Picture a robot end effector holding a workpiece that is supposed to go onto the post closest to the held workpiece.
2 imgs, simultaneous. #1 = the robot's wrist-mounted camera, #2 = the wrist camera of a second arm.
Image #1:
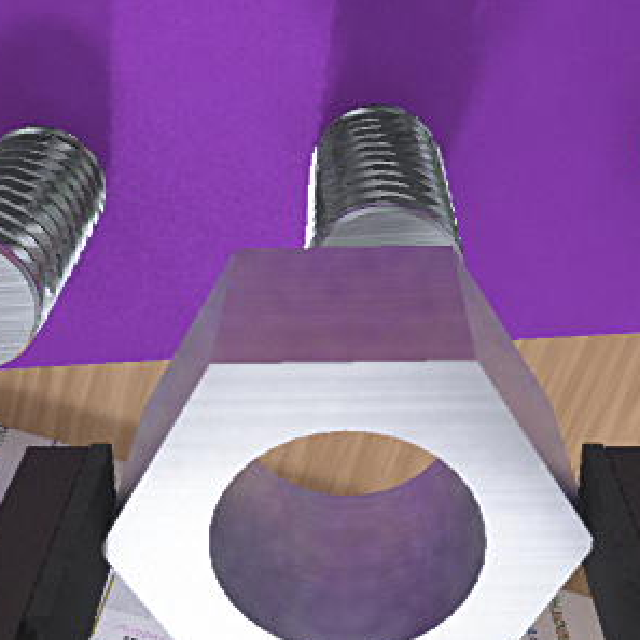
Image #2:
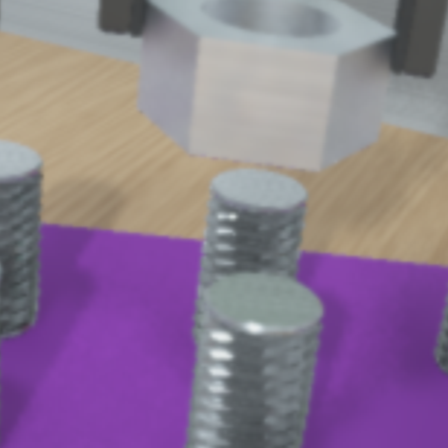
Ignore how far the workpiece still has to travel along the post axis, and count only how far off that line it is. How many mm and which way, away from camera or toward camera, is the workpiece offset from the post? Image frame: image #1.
4.3 mm toward the camera.
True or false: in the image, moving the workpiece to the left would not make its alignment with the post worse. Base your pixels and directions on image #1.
False
